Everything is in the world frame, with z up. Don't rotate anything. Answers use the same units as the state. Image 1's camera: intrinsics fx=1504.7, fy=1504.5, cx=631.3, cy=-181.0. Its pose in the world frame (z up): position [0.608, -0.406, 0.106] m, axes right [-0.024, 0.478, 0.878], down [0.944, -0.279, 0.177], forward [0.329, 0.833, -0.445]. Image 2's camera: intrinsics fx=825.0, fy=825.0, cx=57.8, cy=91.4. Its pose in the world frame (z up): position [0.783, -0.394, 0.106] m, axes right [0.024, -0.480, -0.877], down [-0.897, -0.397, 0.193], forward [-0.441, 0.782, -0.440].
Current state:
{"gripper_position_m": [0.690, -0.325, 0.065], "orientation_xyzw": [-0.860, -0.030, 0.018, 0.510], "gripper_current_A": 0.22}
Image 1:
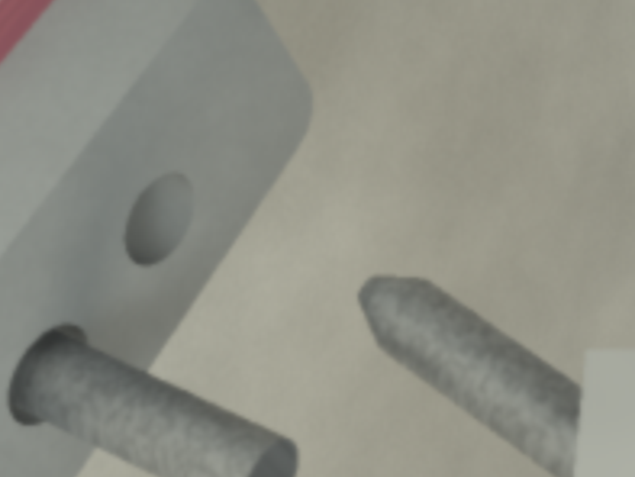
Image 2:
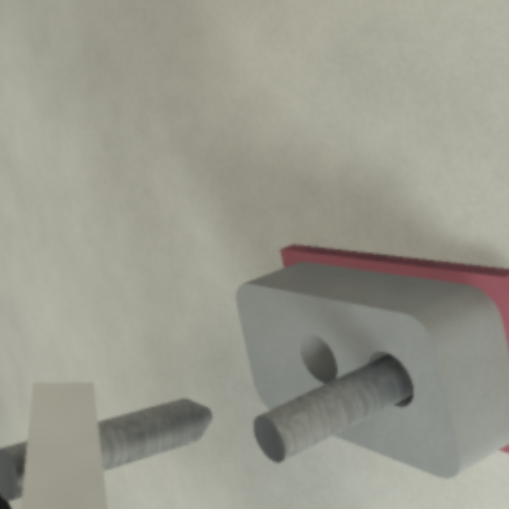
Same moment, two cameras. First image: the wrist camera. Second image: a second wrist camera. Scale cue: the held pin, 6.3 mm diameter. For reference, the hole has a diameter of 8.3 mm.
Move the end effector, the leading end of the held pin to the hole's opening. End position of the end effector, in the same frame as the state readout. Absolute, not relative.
[0.691, -0.325, 0.042]

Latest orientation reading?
[-0.860, -0.030, 0.018, 0.510]
